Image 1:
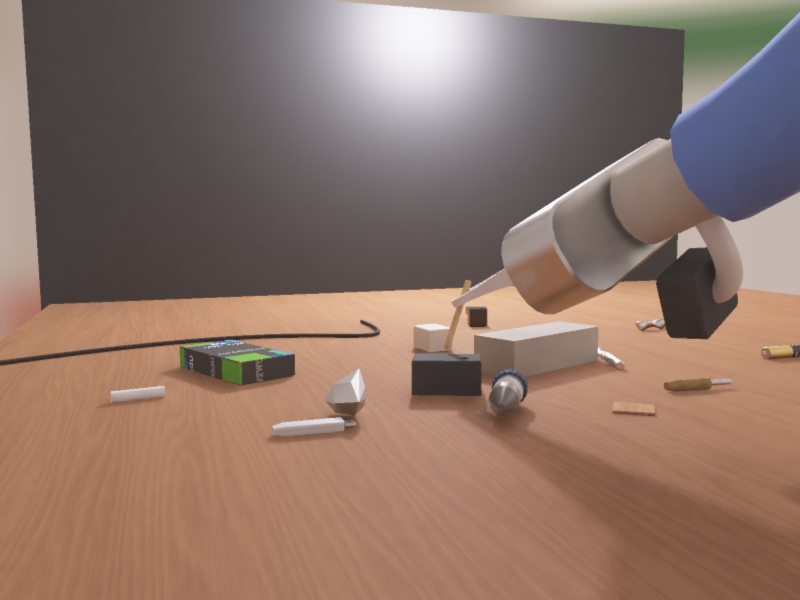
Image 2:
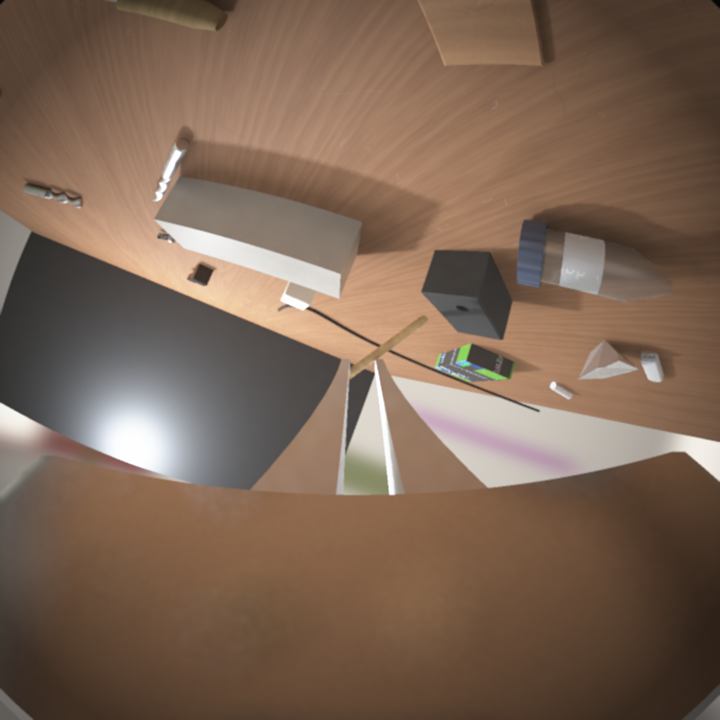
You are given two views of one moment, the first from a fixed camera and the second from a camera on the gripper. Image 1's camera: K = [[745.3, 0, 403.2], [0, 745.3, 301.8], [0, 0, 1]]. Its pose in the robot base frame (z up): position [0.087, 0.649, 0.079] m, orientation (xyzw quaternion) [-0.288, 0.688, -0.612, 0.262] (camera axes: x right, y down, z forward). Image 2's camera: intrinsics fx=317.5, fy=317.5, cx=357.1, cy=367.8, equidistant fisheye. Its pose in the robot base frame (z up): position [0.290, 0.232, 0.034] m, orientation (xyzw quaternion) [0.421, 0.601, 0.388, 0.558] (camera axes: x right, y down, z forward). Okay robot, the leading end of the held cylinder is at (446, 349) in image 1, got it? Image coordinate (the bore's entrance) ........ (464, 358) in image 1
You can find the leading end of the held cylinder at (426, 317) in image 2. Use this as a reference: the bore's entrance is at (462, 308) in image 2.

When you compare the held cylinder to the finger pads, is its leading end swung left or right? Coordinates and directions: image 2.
right

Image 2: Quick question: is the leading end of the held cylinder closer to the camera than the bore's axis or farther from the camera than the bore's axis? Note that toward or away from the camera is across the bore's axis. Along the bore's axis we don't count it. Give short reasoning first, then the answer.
Image 2: leading end at (426, 317), bore at (462, 308)
Image 1: leading end at (446, 349), bore at (464, 358)
Let g be the gap along the axis, d the offset away from image 2's camera, and s the offset to the right in image 2
s ≈ -15.3 mm
In image 2 it looks 9.8 mm out along the axis: 0.94 g + 0.35 d + 0.02 s = 9.8
In image 1 it looks -13.4 mm across the axis (right is positive): -0.87 d - 0.5 s = -13.4
Solving: g = 1.7 mm, d = 24.2 mm
So: farther

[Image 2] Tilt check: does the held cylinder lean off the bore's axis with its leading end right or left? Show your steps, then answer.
Leading end at (426, 317)
30 mm back along its center line: (381, 350)
If it were straight, that would be at (408, 370)
The difference has a component of 32.7 px left
At about 1.93 px/mm, that's 32.7 / 1.93 = 16.9 mm
Its rear end leans asin(16.9 / 30) = 34° that way, so its leading end points right
So: right
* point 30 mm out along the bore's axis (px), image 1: (464, 314)
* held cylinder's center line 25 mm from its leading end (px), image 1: (456, 318)
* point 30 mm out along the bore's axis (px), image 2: (443, 371)
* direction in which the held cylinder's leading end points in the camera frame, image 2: [0.81, -0.59, -0.05]
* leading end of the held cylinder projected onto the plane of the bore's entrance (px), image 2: (427, 314)
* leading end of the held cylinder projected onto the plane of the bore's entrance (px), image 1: (446, 351)

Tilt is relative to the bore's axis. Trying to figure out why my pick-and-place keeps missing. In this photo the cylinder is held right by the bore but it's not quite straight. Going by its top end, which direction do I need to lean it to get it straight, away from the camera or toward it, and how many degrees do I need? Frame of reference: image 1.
Toward the camera, 30°

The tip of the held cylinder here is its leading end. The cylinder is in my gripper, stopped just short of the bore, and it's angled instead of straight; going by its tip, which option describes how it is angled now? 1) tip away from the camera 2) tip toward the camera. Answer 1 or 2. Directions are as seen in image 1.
2

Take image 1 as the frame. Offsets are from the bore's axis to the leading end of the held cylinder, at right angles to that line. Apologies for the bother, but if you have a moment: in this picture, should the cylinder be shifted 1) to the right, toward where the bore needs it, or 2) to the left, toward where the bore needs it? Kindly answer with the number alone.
1

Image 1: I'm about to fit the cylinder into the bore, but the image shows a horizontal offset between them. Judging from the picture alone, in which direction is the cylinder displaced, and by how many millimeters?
Left, 13.1 mm.

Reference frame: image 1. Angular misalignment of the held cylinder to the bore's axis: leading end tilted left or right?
left
